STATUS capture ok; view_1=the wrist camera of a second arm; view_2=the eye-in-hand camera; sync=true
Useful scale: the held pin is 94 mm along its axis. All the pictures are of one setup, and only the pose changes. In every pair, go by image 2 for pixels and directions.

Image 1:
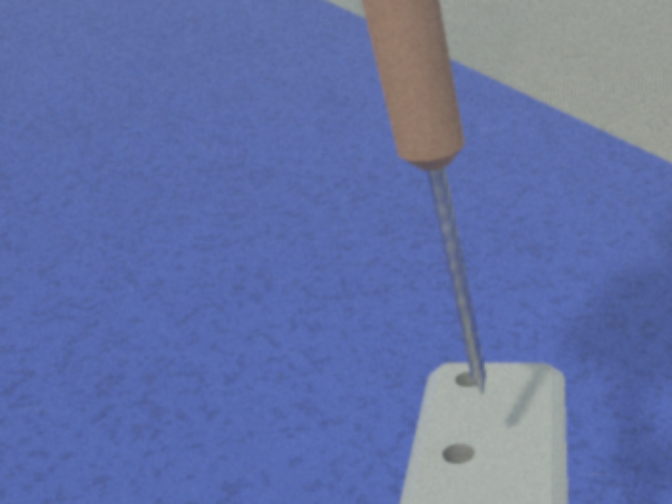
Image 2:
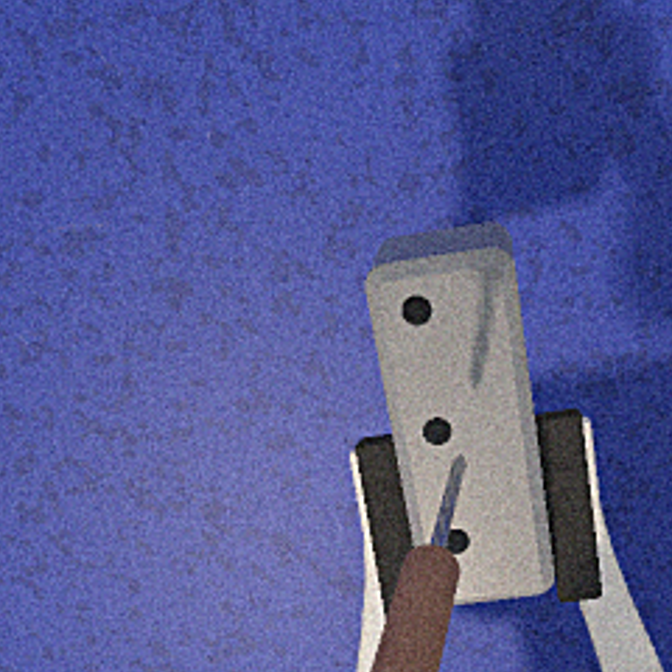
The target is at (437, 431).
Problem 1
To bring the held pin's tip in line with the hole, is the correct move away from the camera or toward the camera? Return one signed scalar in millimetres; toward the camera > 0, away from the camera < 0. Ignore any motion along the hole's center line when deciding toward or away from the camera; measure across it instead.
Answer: 0
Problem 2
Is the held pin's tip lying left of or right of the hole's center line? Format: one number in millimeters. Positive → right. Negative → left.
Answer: 4
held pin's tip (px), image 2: (461, 455)
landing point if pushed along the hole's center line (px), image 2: (462, 431)

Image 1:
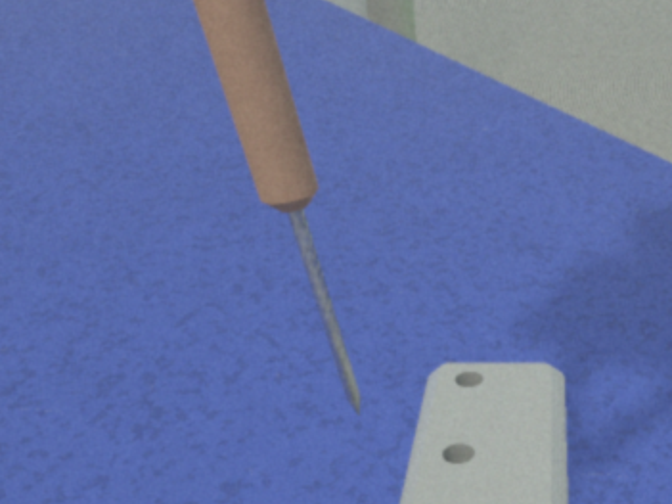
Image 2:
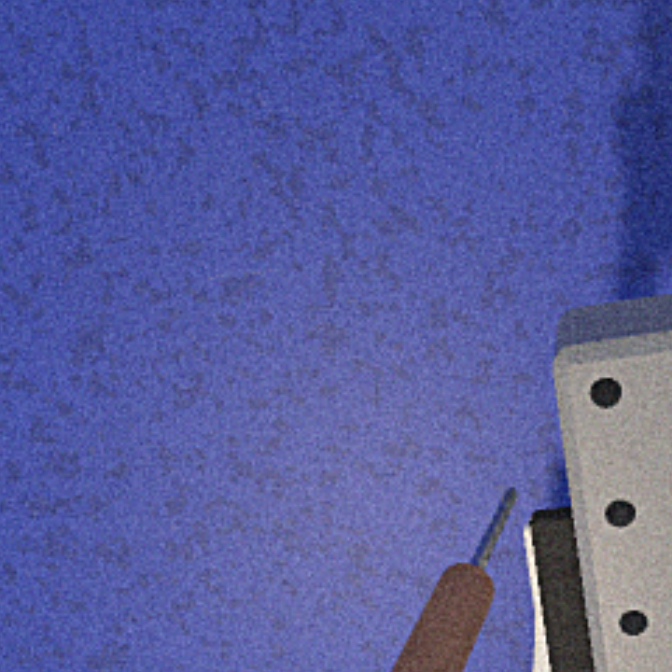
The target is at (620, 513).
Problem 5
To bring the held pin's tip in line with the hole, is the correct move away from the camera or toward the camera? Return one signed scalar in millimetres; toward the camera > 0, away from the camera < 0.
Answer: -5
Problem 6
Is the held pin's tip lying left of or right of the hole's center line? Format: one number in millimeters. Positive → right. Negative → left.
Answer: -18
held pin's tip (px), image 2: (514, 487)
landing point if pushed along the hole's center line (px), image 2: (514, 483)

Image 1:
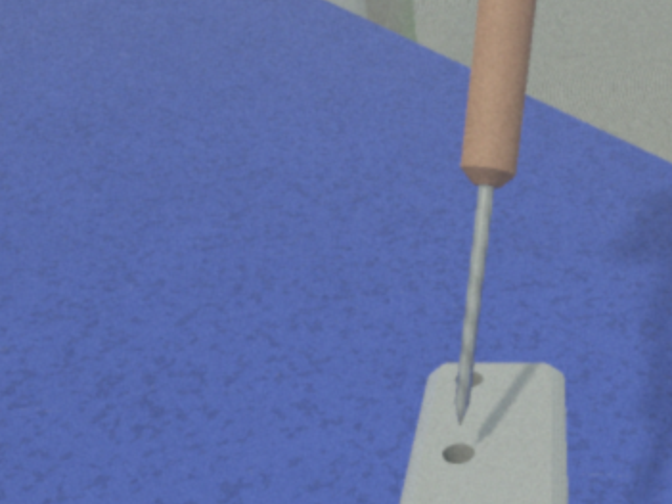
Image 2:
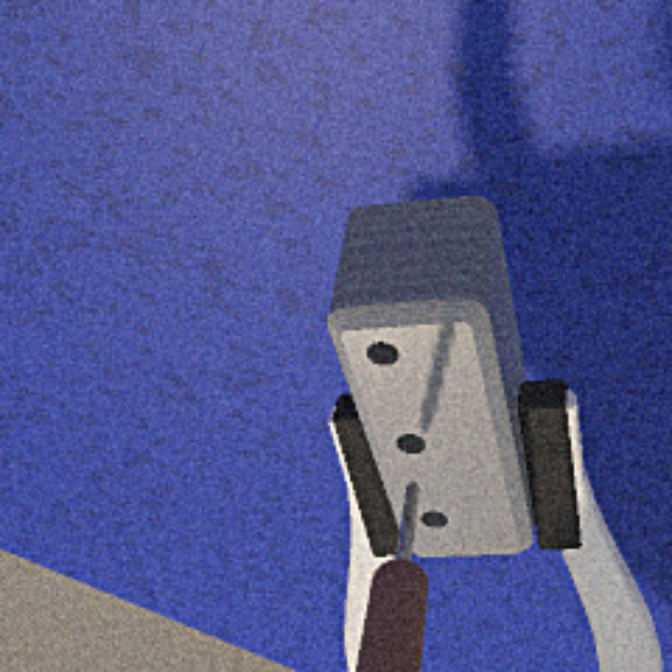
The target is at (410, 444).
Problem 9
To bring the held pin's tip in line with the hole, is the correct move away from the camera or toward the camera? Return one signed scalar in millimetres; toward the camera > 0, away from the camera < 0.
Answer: 1
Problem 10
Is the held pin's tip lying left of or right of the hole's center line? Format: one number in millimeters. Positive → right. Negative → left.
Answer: 1
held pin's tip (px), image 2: (413, 481)
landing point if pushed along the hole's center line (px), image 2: (417, 450)
